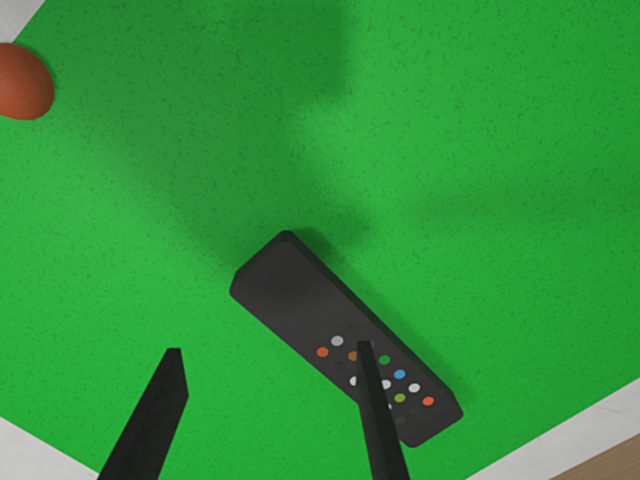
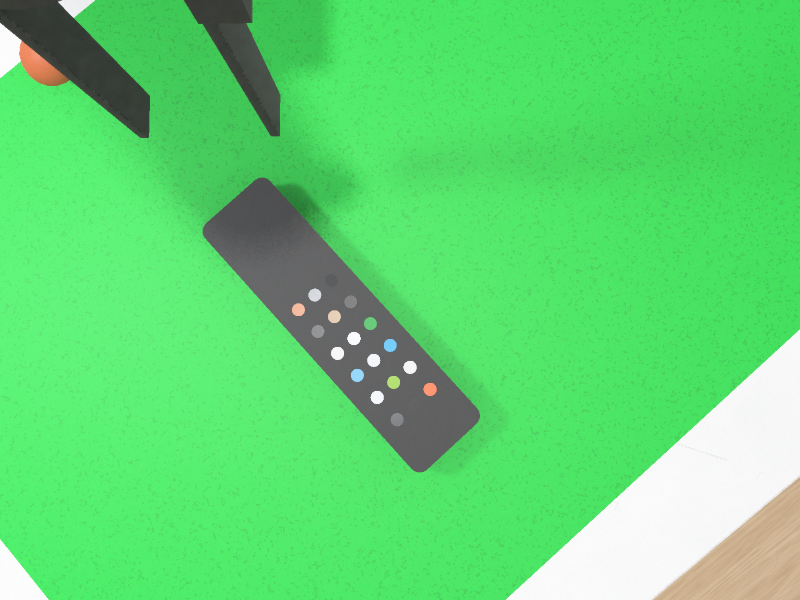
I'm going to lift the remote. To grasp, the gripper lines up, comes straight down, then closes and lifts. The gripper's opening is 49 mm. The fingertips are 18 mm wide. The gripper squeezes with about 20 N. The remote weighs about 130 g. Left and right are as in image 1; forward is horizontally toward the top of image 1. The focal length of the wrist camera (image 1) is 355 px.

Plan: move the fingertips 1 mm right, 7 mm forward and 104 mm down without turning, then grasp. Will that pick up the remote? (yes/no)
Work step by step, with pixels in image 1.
Open fingertips: (242, 227) and (331, 225)
Their height above the table: 11 mm
Way in: clear.
The fingers overlap it by 8 mm from their tips.
They meet a corner or a slope.
That's too steep for friction to hold.
Answer: no
